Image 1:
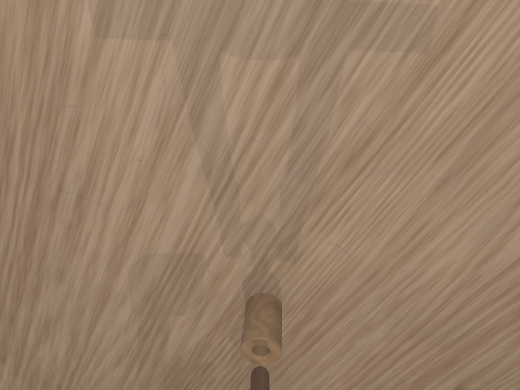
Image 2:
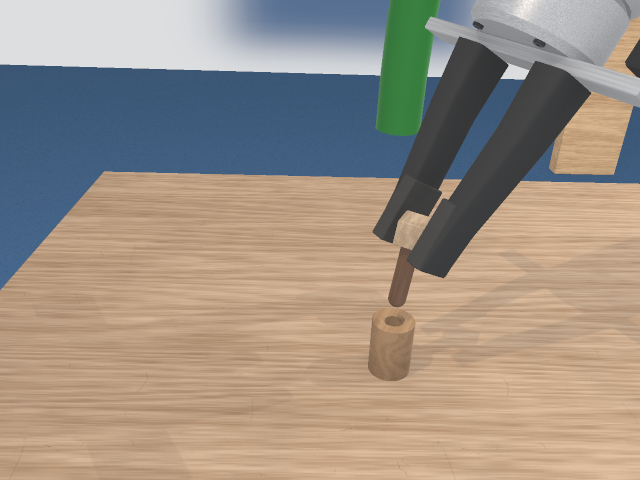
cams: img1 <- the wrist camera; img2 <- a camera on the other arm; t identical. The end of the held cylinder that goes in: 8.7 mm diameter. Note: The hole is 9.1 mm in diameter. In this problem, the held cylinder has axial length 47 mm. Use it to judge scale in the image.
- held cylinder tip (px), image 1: (260, 368)
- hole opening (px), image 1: (260, 352)
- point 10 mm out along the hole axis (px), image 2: (395, 302)
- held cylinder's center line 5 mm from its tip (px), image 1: (260, 377)
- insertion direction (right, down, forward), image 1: [0.06, -0.47, 0.88]
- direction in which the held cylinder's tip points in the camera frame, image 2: [-0.16, 0.88, 0.46]
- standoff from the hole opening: 9 mm

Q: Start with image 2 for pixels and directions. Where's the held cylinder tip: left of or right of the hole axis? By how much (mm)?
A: 0 mm
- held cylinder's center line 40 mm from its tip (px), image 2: (414, 233)
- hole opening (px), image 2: (393, 319)
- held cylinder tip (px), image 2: (395, 305)
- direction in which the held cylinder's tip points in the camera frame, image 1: [0.00, -0.37, 0.93]
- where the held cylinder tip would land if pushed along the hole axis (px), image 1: (261, 352)
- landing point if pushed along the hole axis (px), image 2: (393, 320)
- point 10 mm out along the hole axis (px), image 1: (259, 371)

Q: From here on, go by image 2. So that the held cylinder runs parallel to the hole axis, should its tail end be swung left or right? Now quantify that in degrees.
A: left, 7°
